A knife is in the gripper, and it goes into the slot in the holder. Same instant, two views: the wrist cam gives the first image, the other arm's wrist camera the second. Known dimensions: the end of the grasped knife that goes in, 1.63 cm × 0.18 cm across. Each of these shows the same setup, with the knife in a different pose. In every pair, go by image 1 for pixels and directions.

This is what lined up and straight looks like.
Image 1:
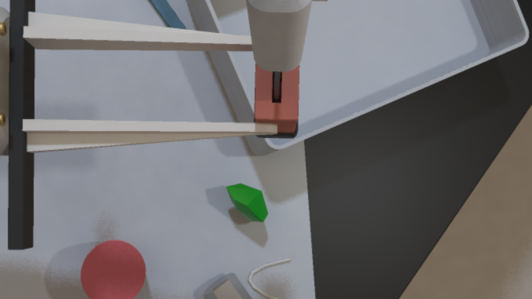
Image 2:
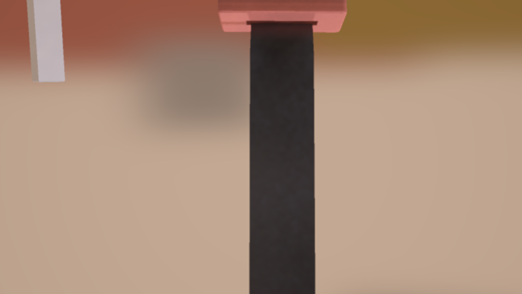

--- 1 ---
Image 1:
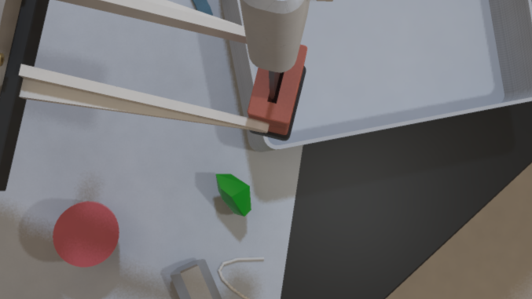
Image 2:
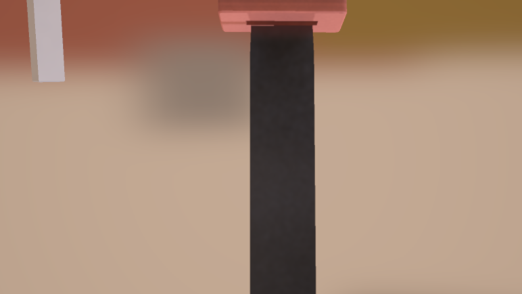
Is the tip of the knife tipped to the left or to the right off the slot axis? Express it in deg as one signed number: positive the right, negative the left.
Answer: 0
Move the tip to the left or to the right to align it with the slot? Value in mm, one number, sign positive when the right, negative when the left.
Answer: 0.2
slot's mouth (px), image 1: x=277, y=79
